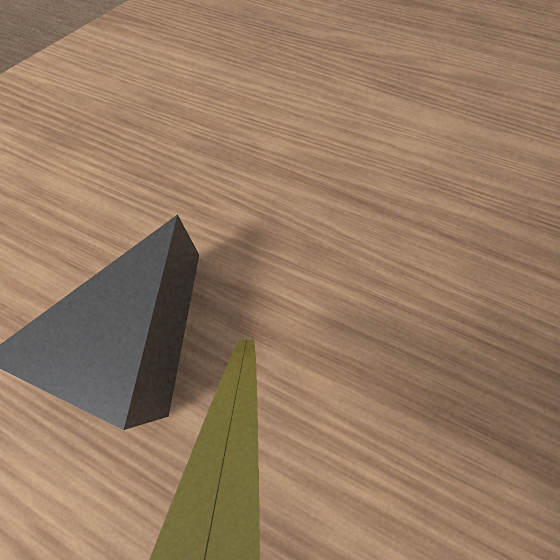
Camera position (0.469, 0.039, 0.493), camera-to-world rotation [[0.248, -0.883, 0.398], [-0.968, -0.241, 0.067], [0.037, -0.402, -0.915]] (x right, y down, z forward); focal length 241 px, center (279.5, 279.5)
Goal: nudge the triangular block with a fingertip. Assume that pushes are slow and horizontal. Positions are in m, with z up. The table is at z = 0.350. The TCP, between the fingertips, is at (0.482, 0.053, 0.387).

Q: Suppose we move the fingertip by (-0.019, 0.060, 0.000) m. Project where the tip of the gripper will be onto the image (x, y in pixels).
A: (95, 353)

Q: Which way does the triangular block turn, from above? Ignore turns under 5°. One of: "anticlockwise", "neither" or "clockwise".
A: clockwise
